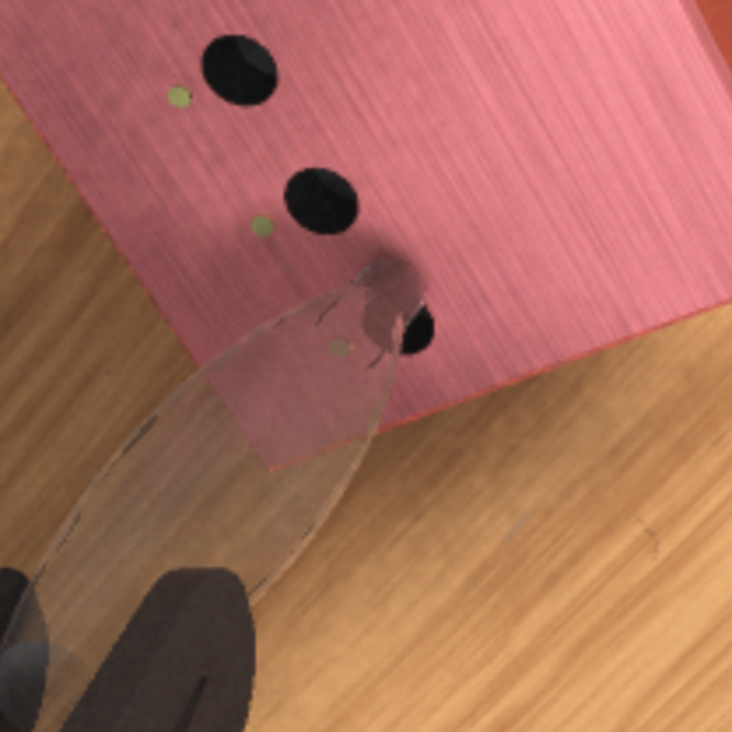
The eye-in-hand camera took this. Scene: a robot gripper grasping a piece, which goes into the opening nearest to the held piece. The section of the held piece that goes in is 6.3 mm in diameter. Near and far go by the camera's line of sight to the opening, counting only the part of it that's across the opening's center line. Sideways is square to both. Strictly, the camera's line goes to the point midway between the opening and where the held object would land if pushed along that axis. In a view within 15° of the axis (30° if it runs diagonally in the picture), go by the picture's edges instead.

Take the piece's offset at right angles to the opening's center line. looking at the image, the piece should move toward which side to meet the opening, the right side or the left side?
the right side

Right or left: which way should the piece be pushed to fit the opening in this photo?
It should be pushed to the right.

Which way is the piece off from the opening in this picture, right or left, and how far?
Left, 2.2 mm

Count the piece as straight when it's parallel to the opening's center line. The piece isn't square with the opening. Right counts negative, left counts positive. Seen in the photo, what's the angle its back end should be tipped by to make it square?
-4°

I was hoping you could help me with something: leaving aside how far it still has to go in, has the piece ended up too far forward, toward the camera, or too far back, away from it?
forward

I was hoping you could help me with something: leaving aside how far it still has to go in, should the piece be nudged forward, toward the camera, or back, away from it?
back

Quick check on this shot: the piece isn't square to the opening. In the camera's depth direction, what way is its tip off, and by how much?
Away from the camera, 2°

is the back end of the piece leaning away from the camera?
no

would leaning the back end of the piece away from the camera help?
yes
